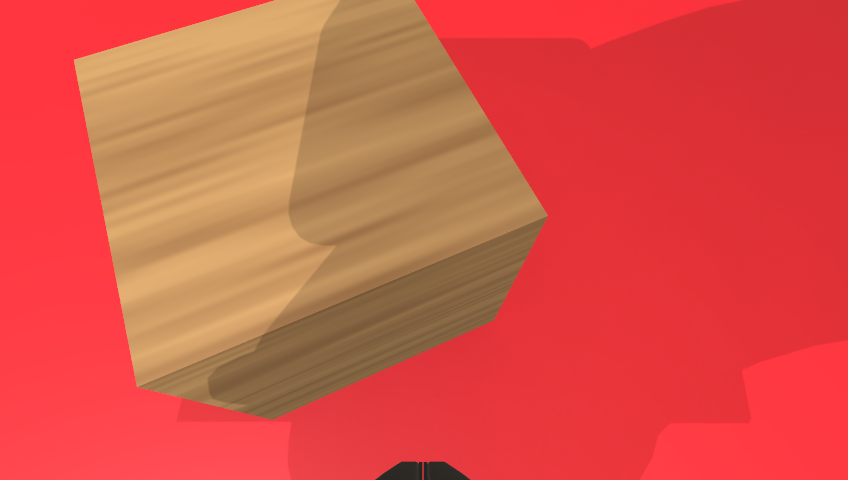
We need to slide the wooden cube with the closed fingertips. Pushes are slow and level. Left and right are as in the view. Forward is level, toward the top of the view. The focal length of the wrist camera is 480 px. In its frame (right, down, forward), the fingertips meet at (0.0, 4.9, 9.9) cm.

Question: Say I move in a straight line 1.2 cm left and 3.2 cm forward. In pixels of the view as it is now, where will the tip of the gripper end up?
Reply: (369, 324)

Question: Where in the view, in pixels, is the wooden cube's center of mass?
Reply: (326, 216)

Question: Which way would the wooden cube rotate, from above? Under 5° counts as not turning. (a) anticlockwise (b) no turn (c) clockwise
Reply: b

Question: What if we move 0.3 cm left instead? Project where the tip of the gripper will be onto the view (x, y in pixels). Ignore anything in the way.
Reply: (407, 475)
